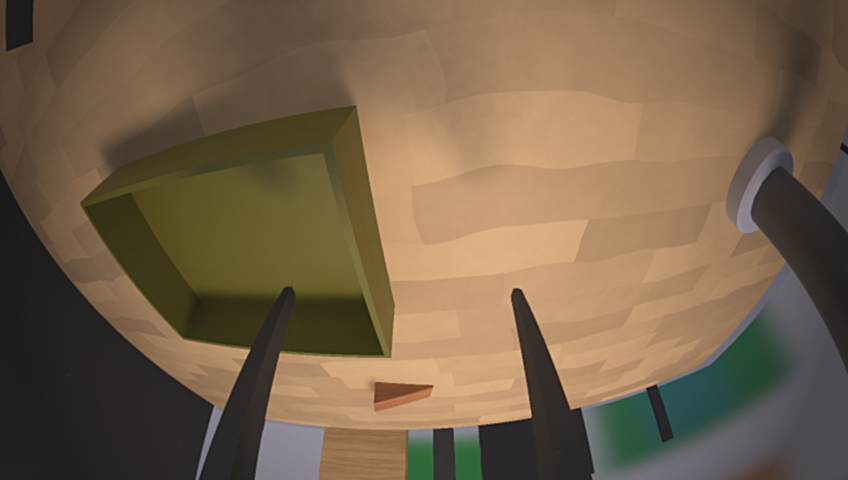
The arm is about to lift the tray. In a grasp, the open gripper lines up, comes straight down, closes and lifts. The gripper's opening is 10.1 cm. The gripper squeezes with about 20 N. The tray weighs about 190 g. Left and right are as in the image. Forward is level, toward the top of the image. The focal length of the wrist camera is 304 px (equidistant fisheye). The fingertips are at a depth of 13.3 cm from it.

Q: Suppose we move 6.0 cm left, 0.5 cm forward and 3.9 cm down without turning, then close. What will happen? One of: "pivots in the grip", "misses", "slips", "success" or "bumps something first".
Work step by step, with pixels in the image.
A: Open fingertips: (226, 230) and (386, 228)
Their height above the table: 2.1 cm
Way in: clear.
The fingers overlap it by 2.6 cm from their tips.
Width at the pads: 0.4 cm
Once gripped, the pads press on it about 5° from head-on.
Weight: about 190 g
Center of mass: (235, 251), 10.0 cm horizontally from the middle of where it's gripped
The pads can hold that.
Answer: success

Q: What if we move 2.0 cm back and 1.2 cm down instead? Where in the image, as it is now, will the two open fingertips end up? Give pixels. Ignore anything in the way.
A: (310, 296) and (499, 298)

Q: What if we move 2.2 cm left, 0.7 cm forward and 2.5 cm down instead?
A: (267, 243) and (461, 244)

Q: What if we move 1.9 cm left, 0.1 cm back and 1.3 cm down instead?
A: (269, 271) and (468, 273)

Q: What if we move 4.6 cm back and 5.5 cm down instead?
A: (335, 272) and (482, 273)

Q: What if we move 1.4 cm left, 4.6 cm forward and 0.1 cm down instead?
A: (232, 210) and (497, 207)

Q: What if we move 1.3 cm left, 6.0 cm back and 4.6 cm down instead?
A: (320, 295) and (463, 297)

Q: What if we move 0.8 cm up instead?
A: (289, 304) and (515, 306)

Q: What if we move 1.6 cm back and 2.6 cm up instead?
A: (291, 356) and (514, 360)
